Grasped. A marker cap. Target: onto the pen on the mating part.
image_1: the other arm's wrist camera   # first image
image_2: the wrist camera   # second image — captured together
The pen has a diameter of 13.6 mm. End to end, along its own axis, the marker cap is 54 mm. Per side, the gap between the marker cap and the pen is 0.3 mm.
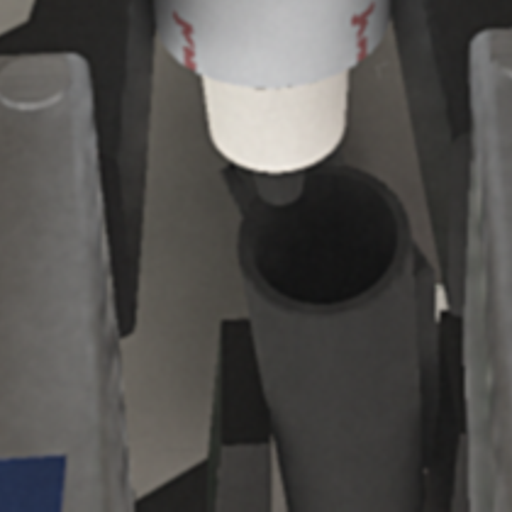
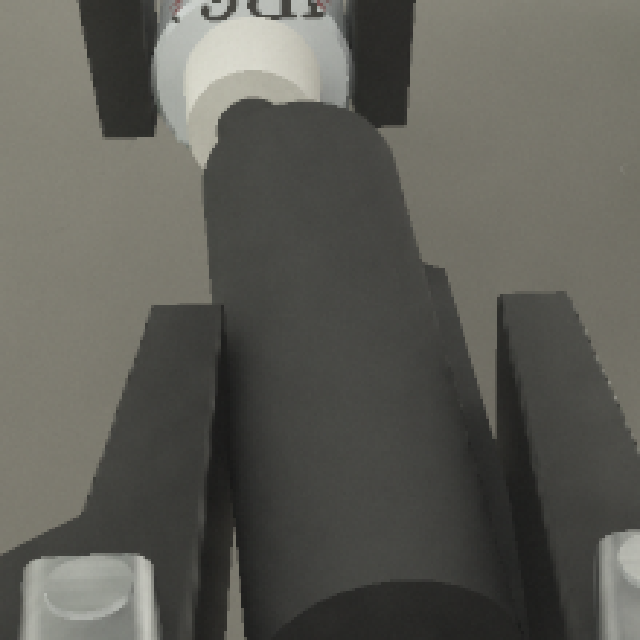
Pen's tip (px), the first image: x=279, y=188
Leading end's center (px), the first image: x=323, y=236
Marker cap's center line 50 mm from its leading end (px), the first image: x=353, y=476
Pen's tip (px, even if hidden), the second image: x=253, y=168
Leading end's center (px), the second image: x=299, y=183
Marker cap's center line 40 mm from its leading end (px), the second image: x=360, y=513
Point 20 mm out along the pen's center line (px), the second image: x=253, y=274
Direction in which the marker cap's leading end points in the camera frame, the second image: [-0.17, -0.59, 0.79]
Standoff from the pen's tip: 6 mm
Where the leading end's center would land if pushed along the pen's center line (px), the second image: x=298, y=156
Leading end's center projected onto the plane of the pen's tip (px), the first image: x=323, y=193
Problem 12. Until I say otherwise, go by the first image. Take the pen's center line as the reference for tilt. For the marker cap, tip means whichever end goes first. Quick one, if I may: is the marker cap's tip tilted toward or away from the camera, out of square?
Toward
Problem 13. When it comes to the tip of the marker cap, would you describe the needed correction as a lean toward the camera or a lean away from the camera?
Away
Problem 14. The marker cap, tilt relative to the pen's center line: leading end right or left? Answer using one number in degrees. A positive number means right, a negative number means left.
-4
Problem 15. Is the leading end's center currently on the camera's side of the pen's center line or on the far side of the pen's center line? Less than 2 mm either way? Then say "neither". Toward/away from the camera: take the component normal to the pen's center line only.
neither
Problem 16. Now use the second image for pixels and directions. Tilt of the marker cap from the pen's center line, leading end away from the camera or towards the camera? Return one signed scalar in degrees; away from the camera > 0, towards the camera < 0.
-9
